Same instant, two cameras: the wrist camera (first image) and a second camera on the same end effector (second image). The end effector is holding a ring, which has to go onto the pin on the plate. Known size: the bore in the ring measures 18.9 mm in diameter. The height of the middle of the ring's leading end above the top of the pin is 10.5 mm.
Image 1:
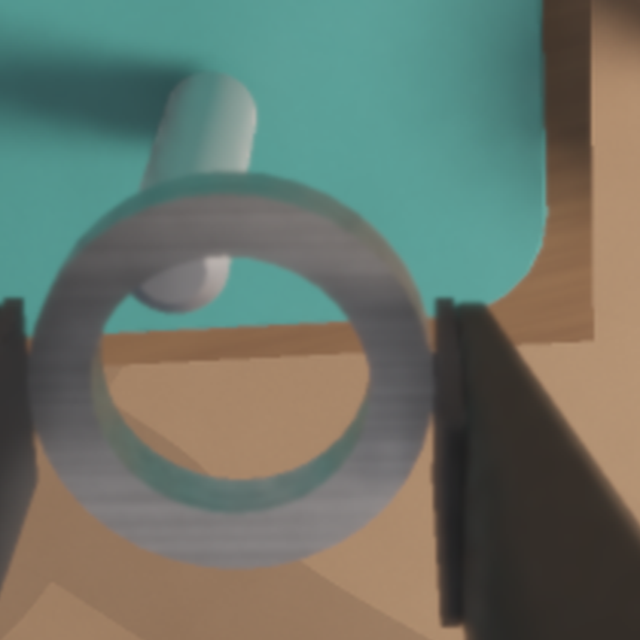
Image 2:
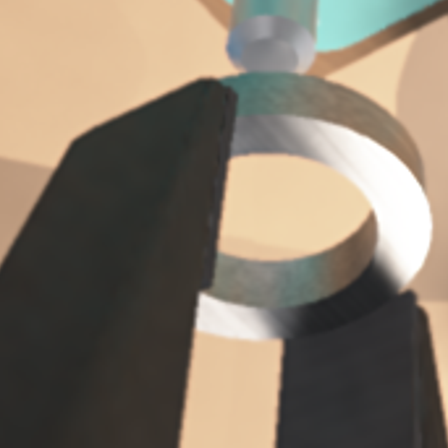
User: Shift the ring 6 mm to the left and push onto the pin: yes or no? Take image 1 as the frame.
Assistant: No. Tilt the ring's back end 2° away from the viewer, pivoting on its leading end. Then make that move, and guide it straight on.
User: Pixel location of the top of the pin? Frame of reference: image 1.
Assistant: [171, 270]
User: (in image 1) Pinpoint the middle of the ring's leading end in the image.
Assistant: [236, 358]
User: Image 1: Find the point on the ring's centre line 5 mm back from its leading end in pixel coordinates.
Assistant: [231, 385]
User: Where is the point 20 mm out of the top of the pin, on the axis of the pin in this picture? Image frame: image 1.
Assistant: [142, 380]
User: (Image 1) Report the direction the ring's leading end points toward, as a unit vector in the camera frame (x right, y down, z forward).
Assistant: [0.00, -0.38, 0.92]
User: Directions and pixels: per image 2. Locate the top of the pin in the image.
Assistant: [269, 60]
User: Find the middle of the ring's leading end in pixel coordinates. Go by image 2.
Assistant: [271, 187]
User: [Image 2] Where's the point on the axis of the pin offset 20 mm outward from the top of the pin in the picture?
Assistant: [252, 220]
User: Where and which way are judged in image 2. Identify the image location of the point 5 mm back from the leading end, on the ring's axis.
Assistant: [269, 228]
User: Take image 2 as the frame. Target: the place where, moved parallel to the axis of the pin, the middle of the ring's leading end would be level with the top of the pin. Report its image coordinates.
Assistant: [279, 107]
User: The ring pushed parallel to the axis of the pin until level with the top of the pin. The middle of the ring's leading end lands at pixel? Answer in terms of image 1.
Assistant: [245, 301]
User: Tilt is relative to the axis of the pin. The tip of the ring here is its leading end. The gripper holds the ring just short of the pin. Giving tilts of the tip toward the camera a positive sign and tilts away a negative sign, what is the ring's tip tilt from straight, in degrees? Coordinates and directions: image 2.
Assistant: -2°
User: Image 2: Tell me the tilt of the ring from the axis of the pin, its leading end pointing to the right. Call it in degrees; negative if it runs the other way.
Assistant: -2
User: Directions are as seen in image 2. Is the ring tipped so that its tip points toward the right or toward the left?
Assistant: Its tip points toward the left.
